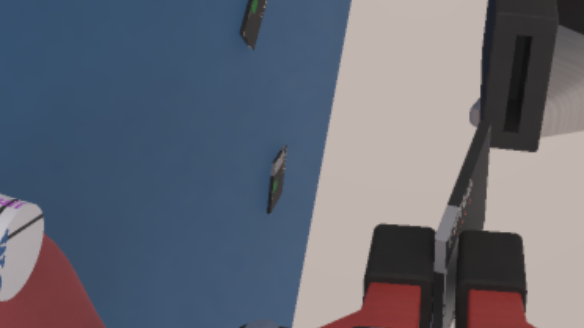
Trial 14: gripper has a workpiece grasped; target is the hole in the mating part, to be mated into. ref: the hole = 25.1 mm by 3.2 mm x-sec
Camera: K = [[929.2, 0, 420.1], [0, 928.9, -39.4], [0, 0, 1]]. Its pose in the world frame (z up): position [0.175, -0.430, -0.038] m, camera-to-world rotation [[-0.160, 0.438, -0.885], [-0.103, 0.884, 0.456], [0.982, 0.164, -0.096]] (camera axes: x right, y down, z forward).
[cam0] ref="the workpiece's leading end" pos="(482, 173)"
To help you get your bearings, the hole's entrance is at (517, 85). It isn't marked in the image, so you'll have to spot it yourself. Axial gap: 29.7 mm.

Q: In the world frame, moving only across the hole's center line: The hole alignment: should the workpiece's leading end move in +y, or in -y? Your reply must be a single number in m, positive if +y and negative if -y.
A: -0.0003
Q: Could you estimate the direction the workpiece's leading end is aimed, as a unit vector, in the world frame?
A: [-0.99, 0.00, 0.12]
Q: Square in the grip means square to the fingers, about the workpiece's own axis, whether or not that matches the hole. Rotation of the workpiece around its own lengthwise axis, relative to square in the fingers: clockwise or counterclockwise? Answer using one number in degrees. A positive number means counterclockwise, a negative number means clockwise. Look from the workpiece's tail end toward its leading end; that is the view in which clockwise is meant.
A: 0
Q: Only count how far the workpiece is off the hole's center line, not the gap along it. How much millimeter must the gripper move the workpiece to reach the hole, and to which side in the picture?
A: 7.0 mm to the right
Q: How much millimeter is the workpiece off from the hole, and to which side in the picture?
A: 7.0 mm to the left
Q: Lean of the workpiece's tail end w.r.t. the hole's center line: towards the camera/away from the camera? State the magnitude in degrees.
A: Towards, 2°
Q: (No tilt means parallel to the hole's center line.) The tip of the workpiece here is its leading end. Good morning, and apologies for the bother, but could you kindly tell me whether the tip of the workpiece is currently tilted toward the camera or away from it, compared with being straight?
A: Away
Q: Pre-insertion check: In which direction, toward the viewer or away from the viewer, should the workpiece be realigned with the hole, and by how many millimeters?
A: Away from the viewer, 0.7 mm
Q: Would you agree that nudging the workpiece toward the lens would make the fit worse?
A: Yes
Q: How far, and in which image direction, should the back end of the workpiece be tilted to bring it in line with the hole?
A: 12° to the right
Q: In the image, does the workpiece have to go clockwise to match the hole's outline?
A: Yes.
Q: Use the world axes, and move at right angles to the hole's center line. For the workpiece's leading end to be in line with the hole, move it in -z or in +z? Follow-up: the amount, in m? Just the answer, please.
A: +z, 0.0070 m
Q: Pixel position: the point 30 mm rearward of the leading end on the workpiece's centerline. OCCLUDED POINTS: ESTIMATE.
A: (441, 288)
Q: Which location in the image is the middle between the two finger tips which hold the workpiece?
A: (446, 260)
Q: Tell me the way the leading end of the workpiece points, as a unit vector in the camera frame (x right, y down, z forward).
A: [0.28, -0.41, 0.87]
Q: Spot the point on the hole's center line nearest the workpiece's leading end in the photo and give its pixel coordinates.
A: (520, 176)
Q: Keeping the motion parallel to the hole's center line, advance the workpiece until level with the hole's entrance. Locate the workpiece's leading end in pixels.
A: (484, 82)
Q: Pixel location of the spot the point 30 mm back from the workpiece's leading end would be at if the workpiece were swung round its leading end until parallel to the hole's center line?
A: (479, 297)
